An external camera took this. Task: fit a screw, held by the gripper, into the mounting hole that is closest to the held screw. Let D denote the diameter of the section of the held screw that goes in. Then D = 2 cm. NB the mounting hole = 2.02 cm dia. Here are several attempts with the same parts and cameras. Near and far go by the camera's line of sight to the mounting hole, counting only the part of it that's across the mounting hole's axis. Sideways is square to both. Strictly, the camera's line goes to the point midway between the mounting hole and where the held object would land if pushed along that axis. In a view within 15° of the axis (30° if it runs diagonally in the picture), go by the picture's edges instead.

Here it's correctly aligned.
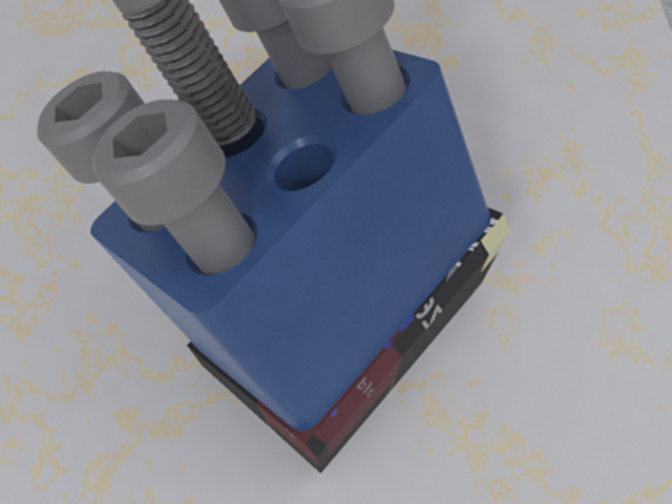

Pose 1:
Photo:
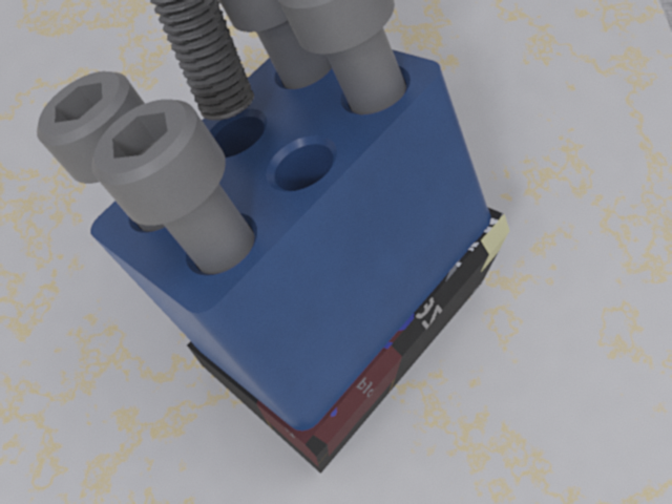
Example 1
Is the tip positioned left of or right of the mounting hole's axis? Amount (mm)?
Right, 3 mm

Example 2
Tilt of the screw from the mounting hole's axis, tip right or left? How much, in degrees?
Left, 9°

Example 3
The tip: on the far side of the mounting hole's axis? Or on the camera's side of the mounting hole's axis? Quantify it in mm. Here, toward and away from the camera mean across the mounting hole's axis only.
Far side, 4 mm
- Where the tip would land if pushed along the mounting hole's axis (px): [238, 122]
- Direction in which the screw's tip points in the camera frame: [0.26, 0.72, 0.64]

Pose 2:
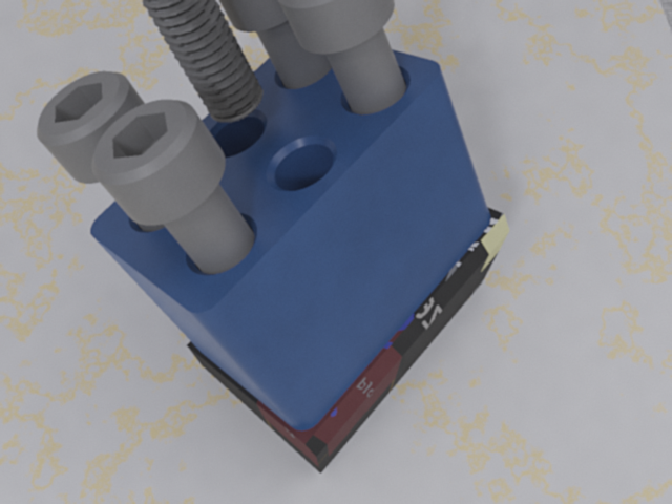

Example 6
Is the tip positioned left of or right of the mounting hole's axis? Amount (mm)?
Right, 6 mm

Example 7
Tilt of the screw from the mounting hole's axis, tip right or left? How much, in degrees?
Left, 2°
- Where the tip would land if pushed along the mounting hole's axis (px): [251, 126]
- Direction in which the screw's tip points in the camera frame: [0.32, 0.59, 0.74]

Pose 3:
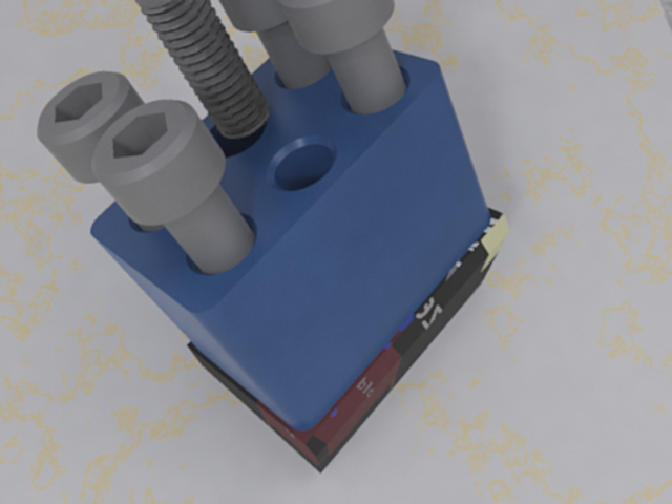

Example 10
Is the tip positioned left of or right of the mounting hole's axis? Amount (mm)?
Right, 5 mm

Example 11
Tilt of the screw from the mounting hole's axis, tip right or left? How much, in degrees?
0°

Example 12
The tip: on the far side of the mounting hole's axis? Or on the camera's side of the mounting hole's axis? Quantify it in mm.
Far side, 3 mm
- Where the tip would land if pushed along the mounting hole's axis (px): [245, 120]
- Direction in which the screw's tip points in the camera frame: [0.36, 0.61, 0.71]
